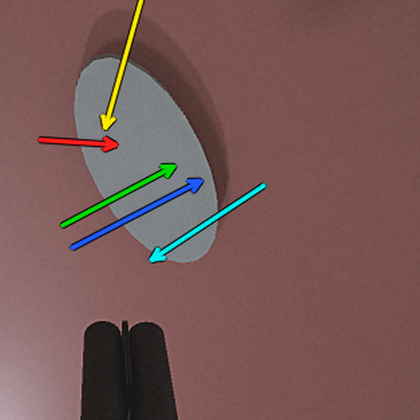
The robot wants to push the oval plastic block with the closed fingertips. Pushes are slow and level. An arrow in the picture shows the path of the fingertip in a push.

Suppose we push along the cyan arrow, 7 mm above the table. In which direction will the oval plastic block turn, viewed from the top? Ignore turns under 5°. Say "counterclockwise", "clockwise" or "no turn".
clockwise
